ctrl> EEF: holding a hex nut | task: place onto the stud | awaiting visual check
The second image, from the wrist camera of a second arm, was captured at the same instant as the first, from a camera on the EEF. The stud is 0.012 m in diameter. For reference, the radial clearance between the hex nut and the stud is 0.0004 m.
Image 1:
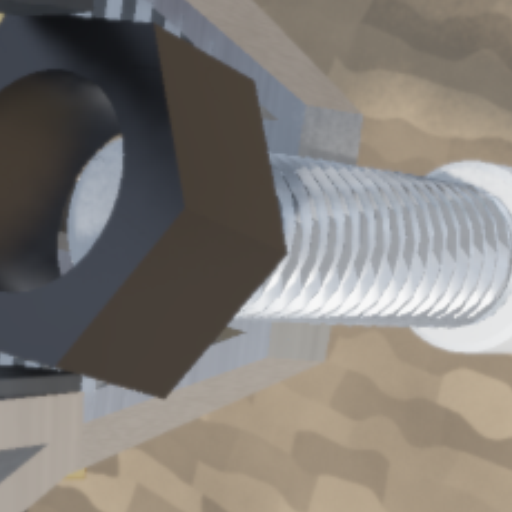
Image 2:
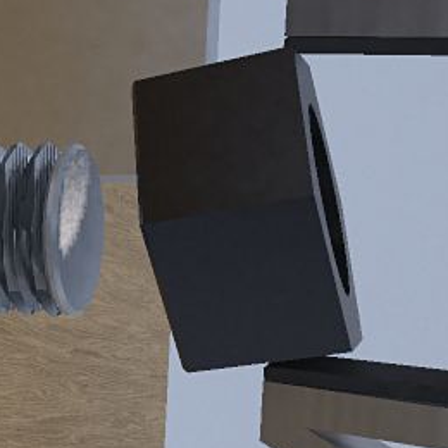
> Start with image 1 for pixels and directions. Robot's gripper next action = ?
Tilt the hex nut's back end 11 degrees toward the bottom of the picture and 3 degrees to the far side, pivoting on its leading end. Move the hex nut 5.4 mm to the far side. Then slide it straight on.
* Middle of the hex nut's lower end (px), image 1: [140, 225]
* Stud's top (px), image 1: [128, 223]
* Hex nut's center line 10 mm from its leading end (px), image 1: [32, 180]
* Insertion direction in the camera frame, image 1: [0.69, 0.07, 0.72]
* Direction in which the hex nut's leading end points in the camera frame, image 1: [0.62, 0.25, 0.74]
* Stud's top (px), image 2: [81, 230]
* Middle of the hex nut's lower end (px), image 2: [172, 226]
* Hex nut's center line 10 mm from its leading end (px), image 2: [326, 200]
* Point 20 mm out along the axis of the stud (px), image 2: [411, 237]
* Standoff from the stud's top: 4.7 mm
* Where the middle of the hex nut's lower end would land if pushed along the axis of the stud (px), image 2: [104, 225]
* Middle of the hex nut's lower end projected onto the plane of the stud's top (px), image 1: [191, 230]

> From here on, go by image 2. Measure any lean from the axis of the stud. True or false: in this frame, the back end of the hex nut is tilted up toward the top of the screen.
True

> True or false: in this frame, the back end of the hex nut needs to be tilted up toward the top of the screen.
False
